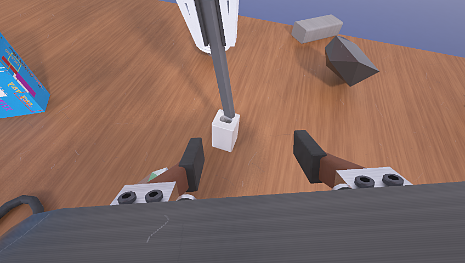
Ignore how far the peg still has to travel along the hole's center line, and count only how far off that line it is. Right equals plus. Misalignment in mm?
2.3 mm
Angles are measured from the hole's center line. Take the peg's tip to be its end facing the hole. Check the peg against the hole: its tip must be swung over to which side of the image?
Left
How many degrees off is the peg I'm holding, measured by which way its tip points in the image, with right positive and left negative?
10°
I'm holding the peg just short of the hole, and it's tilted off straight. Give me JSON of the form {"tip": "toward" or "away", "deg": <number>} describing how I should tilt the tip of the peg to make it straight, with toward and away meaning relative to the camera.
{"tip": "away", "deg": 2}
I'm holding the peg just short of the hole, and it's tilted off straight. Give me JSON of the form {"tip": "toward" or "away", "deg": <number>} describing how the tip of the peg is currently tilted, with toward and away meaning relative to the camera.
{"tip": "toward", "deg": 2}
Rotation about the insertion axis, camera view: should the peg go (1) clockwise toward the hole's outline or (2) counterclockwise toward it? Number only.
2
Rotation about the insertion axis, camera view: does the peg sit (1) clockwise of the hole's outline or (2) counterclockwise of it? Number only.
1
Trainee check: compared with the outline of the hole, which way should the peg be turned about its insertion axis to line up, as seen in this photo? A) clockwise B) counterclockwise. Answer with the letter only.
B
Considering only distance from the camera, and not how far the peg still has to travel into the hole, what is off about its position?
It is too far from the camera
